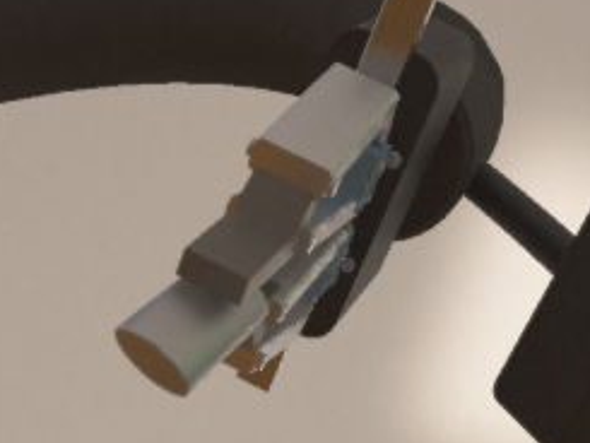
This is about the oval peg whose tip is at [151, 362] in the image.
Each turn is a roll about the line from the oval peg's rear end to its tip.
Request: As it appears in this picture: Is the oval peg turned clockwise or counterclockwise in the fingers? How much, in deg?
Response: 18 deg clockwise

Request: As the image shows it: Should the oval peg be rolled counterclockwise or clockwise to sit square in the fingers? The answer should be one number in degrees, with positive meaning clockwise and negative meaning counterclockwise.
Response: -18
